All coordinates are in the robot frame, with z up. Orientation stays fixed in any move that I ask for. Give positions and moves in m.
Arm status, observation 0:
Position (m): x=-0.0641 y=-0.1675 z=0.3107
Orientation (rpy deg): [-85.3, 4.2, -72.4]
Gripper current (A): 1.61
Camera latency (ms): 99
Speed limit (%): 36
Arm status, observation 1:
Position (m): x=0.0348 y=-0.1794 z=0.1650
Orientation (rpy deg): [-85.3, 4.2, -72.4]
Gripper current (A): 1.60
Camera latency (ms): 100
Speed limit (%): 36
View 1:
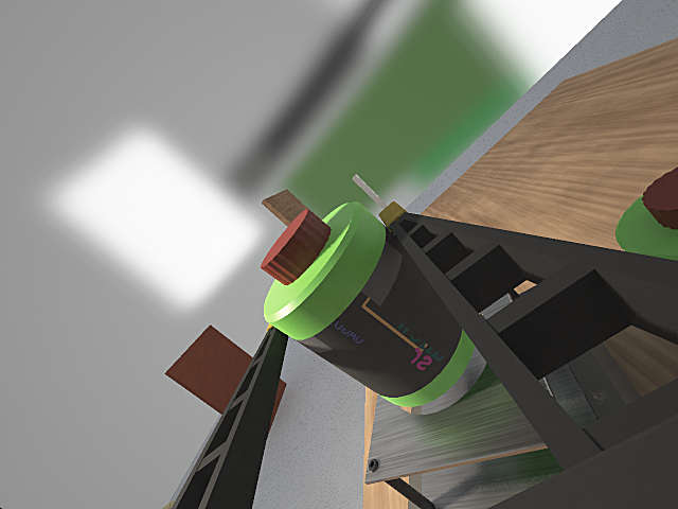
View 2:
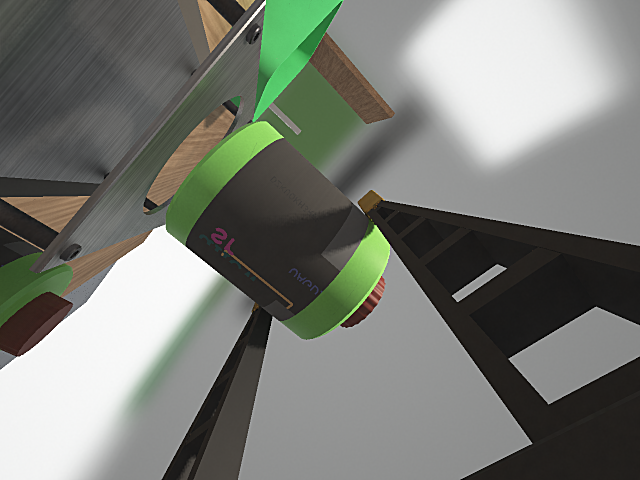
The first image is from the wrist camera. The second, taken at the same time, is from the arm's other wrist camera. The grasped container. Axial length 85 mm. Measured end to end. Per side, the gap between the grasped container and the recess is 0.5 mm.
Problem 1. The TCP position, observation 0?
x=-0.0641 y=-0.1675 z=0.3107
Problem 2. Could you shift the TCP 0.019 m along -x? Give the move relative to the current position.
x=-0.0190 y=0.0000 z=0.0000
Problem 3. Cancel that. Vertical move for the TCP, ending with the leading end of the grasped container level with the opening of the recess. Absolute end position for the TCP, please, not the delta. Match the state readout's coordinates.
x=0.0348 y=-0.1794 z=0.1535
